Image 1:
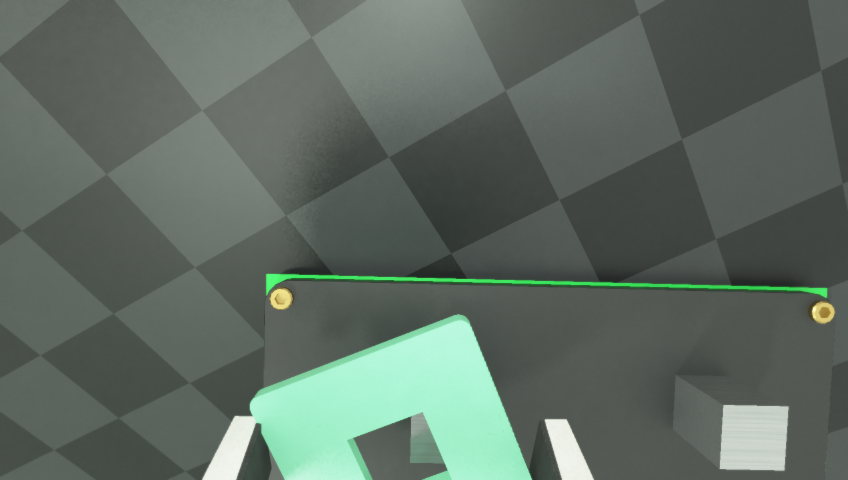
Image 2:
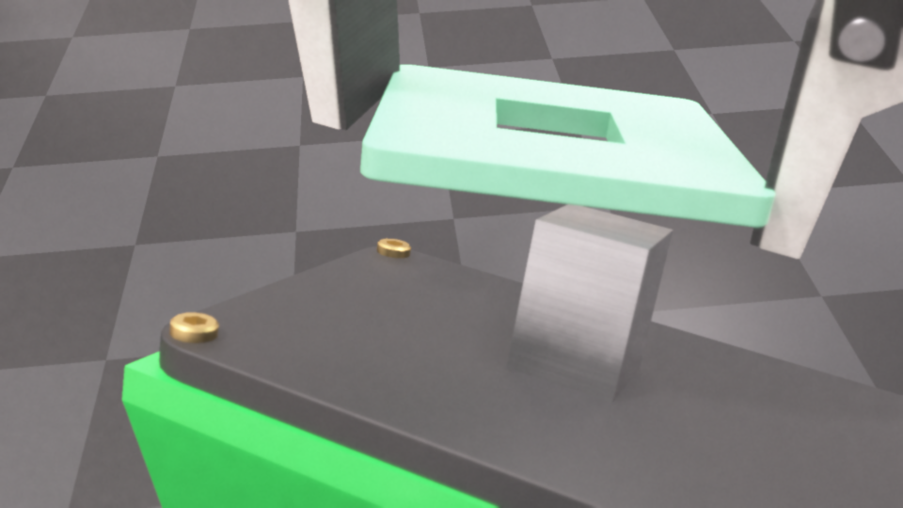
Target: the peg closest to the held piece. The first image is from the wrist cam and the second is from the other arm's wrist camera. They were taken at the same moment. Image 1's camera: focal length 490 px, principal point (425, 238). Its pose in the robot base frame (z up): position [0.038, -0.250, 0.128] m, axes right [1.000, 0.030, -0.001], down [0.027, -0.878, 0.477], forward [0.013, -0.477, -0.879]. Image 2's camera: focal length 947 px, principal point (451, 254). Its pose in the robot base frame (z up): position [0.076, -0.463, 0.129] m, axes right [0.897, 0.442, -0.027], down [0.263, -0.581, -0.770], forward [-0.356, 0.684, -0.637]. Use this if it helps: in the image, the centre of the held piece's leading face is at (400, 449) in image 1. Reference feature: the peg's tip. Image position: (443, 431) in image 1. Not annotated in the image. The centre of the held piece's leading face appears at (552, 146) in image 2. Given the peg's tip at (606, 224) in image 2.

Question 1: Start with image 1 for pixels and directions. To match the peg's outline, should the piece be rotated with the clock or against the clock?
with

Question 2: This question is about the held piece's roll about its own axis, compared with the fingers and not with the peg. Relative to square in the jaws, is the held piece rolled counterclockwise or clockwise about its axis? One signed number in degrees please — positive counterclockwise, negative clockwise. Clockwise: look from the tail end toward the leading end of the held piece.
23

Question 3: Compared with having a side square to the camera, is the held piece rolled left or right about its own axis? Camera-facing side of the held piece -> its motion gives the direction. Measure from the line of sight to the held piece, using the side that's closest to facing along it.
left

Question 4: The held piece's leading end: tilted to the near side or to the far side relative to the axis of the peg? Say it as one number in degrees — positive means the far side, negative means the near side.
-7

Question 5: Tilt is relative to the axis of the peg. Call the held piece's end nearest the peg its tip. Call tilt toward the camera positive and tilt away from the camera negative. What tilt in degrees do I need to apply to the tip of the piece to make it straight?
-7°
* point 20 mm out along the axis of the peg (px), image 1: (448, 472)
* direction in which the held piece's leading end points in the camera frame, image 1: [-0.01, -0.17, 0.99]
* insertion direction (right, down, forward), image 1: [-0.01, -0.05, 1.00]
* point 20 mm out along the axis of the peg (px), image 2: (636, 92)
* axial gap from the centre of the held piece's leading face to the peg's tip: 9.6 mm
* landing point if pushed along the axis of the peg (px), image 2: (540, 207)
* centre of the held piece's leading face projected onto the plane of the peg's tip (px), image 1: (402, 431)
